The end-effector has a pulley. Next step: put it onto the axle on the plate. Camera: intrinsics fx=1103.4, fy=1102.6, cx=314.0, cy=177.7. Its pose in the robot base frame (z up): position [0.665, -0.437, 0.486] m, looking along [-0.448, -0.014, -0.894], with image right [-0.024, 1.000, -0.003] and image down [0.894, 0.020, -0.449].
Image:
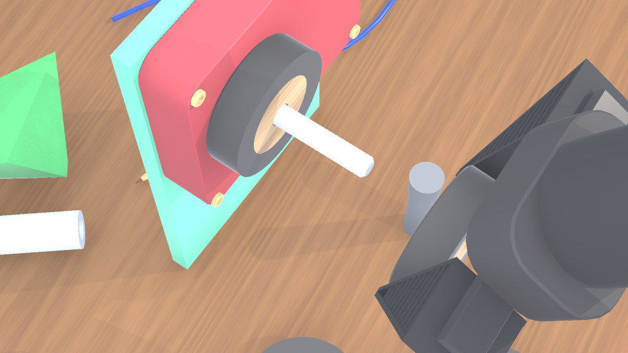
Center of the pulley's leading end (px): (429, 226)
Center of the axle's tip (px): (369, 169)
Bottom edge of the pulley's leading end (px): (388, 287)
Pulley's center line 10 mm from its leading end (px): (451, 240)
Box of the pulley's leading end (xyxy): [386, 164, 471, 287]
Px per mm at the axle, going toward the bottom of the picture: 2.6
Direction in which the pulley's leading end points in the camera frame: [-0.80, -0.55, 0.23]
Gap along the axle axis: 31 mm
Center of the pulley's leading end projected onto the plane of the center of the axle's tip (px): (363, 185)
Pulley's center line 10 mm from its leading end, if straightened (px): (451, 239)
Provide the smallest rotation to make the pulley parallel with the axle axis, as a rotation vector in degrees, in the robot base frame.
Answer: [2, -1, 2]
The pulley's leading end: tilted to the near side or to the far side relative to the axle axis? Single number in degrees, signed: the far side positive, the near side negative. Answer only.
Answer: -2
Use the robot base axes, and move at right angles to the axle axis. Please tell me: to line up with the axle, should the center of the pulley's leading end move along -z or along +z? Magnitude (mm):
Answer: 9 mm +z
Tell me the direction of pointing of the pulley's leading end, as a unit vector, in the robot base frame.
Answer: [-0.57, -0.82, 0.04]
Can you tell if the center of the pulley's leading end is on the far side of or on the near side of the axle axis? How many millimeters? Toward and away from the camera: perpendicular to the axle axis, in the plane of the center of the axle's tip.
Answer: 7 mm to the far side
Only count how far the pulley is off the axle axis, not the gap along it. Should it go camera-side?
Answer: Yes.
